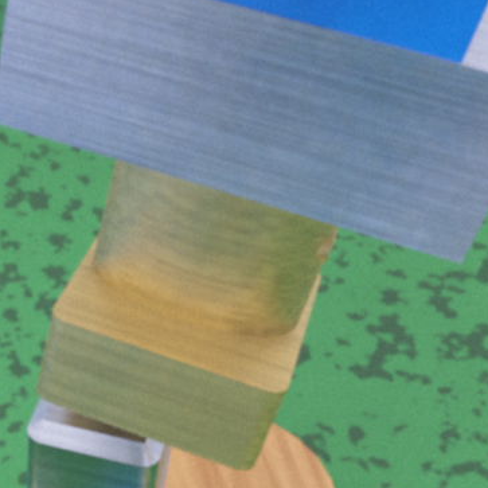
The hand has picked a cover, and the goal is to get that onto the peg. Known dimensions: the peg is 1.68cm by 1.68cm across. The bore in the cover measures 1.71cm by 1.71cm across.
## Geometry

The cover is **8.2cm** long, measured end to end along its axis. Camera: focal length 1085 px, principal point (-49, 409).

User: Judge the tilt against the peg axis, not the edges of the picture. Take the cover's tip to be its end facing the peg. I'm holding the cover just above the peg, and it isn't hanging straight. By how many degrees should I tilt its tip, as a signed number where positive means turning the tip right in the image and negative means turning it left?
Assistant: 8°
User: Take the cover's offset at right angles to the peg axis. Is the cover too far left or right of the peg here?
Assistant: right
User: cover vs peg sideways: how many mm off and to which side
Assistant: 7.1 mm, right
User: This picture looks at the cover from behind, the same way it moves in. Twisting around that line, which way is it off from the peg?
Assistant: Clockwise.
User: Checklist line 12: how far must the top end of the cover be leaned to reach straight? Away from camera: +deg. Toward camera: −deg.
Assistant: -6°
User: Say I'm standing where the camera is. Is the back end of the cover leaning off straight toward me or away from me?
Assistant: Away
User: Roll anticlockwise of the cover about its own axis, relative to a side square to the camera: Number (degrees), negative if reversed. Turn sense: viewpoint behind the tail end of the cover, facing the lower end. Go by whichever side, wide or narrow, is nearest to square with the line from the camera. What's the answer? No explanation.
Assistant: -4
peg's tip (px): (106, 396)
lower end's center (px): (167, 371)
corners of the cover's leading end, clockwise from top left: (97, 283), (291, 347), (251, 477), (31, 397)
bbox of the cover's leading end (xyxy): [31, 283, 291, 477]
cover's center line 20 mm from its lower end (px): (211, 234)
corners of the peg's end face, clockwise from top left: (71, 351), (167, 372), (145, 444), (43, 420)
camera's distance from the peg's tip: 13.9 cm
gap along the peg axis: 4.7 mm
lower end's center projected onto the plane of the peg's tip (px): (163, 397)
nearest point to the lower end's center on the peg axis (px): (109, 369)
